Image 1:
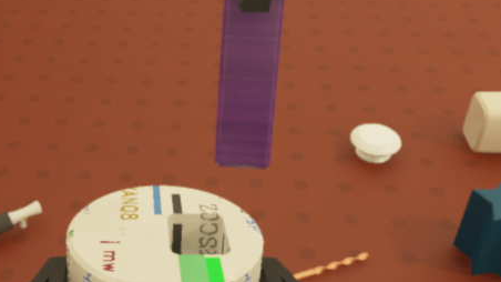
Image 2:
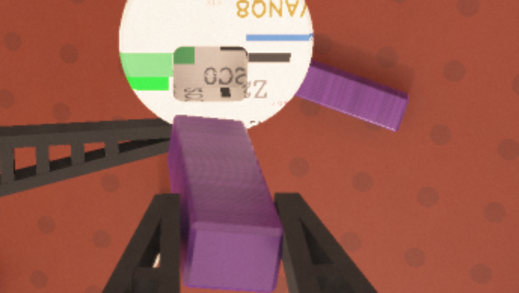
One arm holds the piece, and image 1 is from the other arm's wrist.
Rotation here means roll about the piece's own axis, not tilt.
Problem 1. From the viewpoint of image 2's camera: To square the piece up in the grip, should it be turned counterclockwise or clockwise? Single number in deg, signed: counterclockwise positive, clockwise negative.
7
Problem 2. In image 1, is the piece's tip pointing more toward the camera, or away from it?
Away
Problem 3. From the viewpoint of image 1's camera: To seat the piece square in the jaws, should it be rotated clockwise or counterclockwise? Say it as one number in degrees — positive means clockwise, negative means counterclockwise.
-7
